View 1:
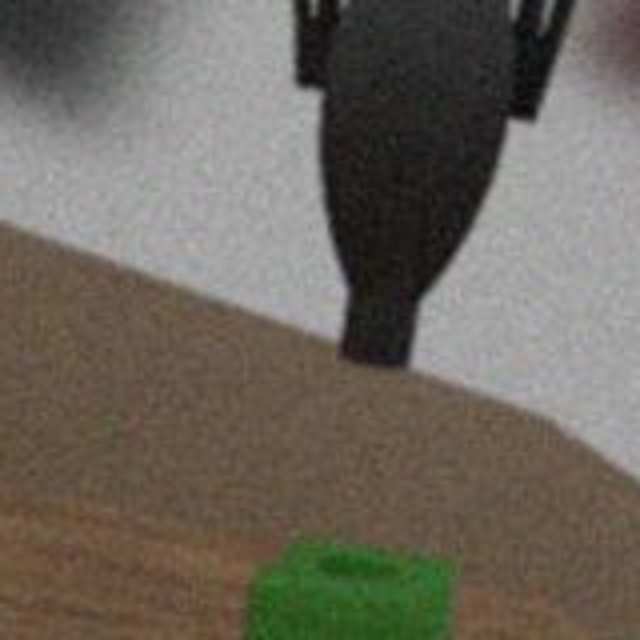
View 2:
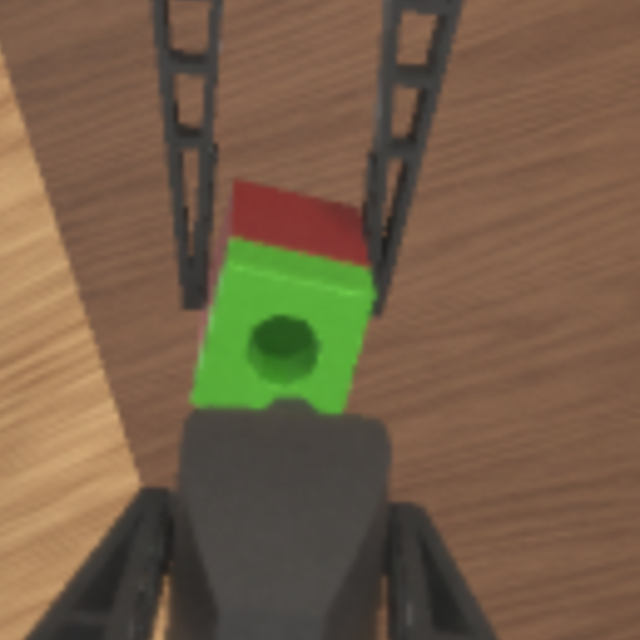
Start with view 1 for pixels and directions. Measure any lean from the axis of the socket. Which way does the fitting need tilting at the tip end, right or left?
Right
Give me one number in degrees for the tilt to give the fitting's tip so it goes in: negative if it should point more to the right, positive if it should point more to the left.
-3°
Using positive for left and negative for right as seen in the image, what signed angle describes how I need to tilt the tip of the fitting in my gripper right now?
-3°
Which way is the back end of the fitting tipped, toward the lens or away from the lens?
Toward the lens
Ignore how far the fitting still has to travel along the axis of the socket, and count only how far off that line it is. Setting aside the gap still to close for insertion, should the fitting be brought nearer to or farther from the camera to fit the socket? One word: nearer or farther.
farther
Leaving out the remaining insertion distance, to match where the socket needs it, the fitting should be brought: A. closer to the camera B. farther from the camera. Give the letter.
B
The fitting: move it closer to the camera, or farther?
Farther
